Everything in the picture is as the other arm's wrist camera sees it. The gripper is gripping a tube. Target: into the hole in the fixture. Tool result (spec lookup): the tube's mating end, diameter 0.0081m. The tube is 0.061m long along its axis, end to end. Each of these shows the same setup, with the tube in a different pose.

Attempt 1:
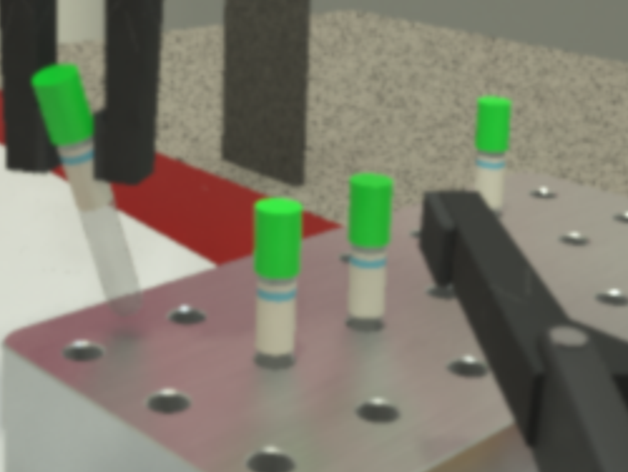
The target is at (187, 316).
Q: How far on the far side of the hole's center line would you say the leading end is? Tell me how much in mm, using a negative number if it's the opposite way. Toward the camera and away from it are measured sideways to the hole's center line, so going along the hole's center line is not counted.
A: -3
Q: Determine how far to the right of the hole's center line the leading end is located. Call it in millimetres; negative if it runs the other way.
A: -13
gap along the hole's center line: 2 mm

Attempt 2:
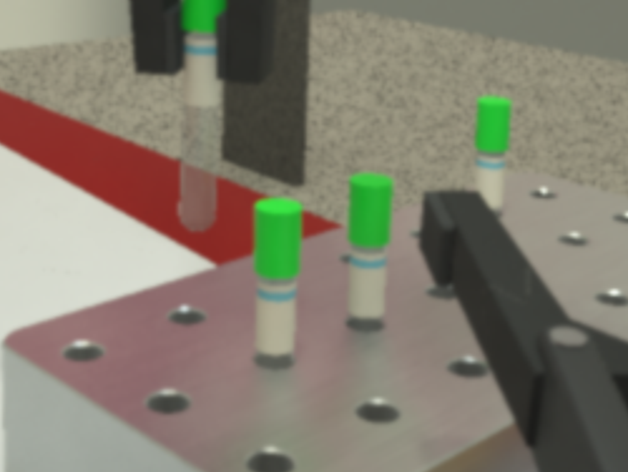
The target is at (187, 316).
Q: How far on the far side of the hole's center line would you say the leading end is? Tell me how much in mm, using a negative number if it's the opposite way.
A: 2
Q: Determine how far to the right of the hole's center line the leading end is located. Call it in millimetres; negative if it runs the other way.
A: 2
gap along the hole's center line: 20 mm

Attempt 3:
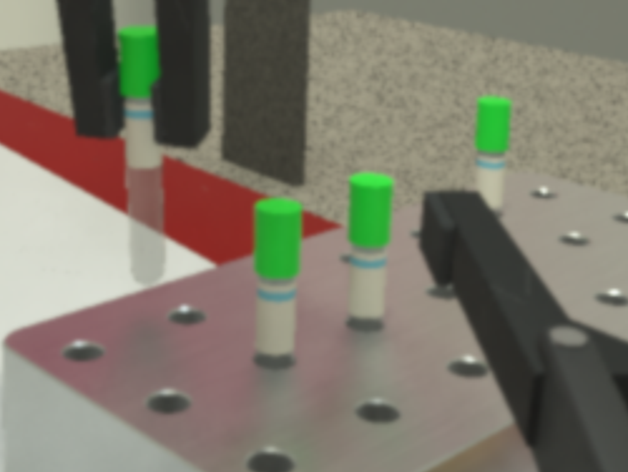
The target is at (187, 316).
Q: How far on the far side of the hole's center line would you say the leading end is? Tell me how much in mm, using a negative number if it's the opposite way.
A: 8
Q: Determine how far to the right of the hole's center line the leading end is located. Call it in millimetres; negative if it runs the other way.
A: -9
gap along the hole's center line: 5 mm

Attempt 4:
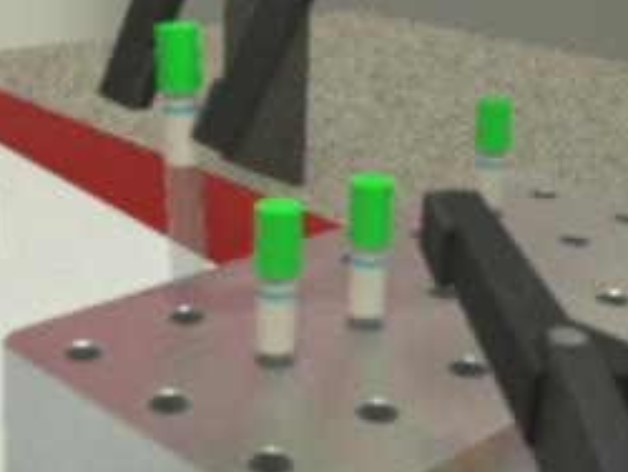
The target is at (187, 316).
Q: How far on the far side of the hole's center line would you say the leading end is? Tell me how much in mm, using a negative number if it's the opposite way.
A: 1
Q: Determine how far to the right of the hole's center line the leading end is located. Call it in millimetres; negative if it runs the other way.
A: 0
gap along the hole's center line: 6 mm

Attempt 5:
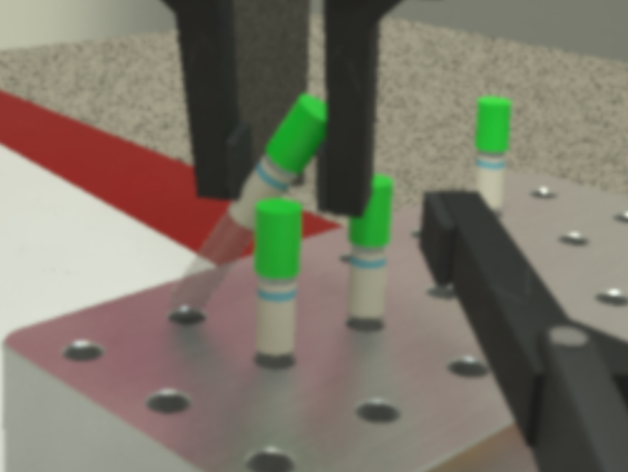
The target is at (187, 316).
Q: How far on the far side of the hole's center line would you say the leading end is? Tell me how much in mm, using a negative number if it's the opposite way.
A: 0
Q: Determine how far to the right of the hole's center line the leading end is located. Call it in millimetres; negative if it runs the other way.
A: -2
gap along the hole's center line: 1 mm

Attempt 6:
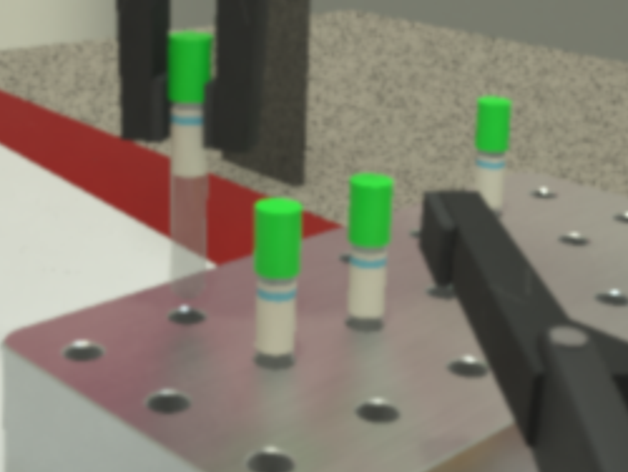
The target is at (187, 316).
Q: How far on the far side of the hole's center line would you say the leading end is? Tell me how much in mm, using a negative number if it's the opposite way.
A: 0
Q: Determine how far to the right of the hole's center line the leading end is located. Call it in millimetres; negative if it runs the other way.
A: 0
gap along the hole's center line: 5 mm

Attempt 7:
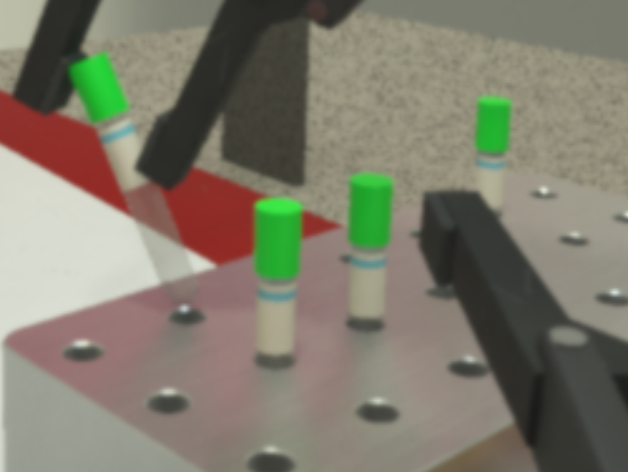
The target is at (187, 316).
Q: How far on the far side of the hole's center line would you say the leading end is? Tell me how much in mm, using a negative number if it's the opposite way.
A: 1
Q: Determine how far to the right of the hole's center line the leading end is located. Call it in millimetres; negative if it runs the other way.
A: 0
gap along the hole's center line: 2 mm

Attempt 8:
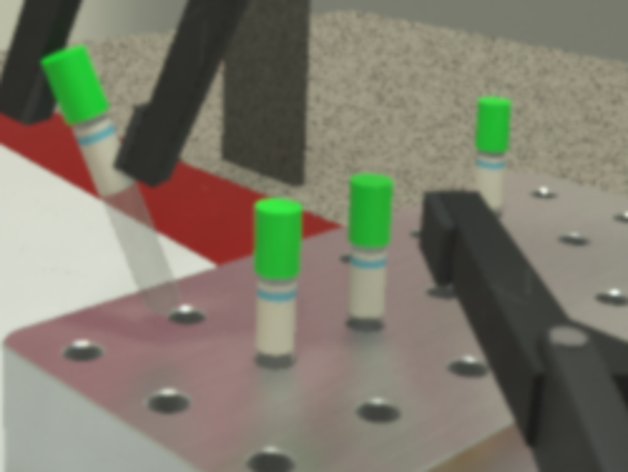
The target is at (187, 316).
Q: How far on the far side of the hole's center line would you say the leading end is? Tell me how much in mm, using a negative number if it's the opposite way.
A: -13
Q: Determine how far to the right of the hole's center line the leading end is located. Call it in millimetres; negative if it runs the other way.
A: -4
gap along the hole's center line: 7 mm
